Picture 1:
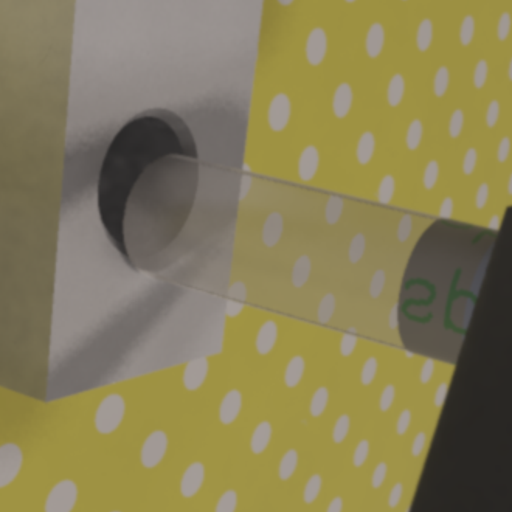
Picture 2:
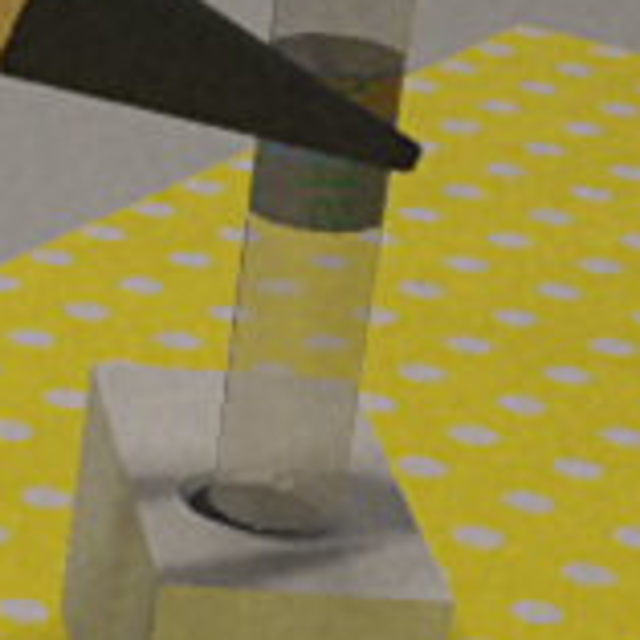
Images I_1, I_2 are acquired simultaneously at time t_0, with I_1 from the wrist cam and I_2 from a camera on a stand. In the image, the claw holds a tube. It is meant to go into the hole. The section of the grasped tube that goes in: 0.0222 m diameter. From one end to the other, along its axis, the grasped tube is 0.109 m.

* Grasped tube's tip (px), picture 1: (162, 215)
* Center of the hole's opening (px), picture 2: (255, 500)
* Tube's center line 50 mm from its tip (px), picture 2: (312, 232)
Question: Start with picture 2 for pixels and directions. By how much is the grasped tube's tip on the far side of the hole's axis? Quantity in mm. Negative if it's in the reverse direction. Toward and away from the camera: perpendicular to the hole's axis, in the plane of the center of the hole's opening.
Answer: -4.8
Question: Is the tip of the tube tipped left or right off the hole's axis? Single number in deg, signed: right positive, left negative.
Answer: 1
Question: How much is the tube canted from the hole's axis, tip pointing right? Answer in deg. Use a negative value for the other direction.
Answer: 1
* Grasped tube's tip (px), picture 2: (275, 508)
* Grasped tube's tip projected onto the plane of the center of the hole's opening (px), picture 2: (274, 515)
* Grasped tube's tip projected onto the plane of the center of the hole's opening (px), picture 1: (156, 214)
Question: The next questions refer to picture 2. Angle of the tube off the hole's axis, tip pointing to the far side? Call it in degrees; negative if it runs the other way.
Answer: -1
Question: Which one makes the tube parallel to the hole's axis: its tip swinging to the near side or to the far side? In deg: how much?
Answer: Far side, 1°
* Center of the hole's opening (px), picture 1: (151, 184)
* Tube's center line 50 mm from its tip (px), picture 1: (410, 280)
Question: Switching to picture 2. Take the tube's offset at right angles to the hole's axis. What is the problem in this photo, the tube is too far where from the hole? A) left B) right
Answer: B
